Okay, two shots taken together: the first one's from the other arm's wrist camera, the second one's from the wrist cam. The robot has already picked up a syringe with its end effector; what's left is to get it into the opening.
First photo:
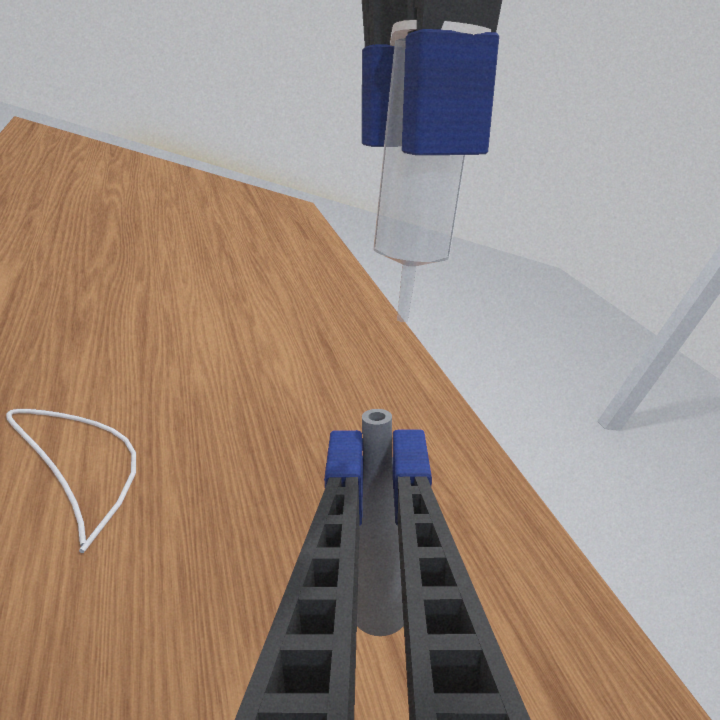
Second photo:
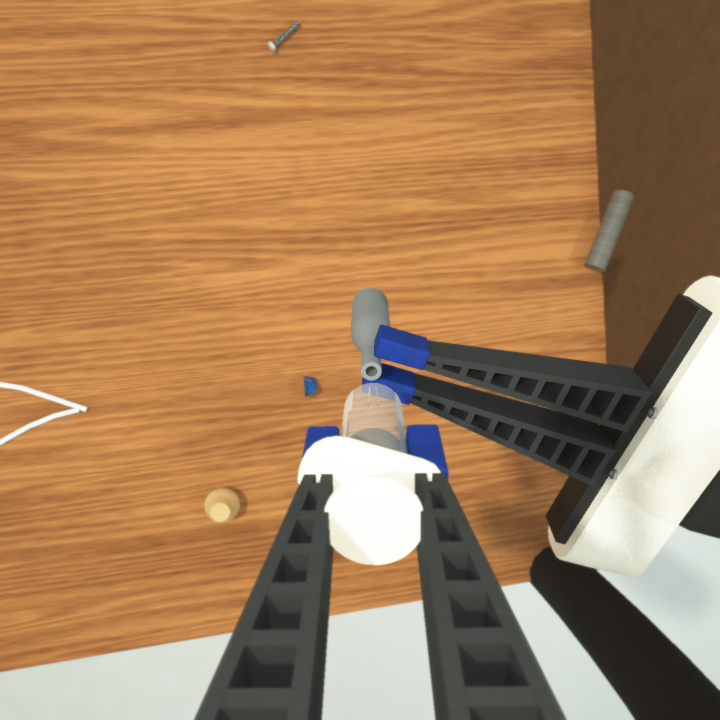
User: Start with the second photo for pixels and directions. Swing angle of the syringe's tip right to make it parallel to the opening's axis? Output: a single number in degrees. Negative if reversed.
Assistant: 0
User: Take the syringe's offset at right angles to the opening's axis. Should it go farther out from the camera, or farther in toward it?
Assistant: Farther out from the camera, 7.3 mm.
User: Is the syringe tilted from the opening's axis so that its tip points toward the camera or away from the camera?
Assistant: away
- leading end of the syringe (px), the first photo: (402, 320)
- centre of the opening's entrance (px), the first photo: (376, 416)
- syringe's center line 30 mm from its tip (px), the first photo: (417, 202)
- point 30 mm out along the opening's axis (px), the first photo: (375, 316)
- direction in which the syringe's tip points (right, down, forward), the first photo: [-0.10, 0.92, 0.38]
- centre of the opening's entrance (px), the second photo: (371, 371)
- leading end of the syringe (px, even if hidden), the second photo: (372, 389)
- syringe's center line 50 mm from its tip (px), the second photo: (373, 457)
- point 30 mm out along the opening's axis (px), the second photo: (372, 409)
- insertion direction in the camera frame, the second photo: [0.01, -0.45, 0.89]
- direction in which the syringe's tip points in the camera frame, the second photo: [0.02, -0.33, 0.94]
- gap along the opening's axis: 28.0 mm
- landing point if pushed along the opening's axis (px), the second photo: (372, 355)
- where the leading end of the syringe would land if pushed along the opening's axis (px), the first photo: (401, 412)
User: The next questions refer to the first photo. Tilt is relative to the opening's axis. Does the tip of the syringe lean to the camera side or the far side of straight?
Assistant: It leans to the camera side, by 3°.
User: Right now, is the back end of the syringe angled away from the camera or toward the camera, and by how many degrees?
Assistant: Away from the camera, 3 degrees
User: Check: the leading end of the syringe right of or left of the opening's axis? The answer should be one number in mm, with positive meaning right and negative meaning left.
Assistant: 7.0
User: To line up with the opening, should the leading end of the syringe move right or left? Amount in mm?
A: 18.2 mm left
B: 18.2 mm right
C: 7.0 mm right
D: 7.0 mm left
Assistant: D
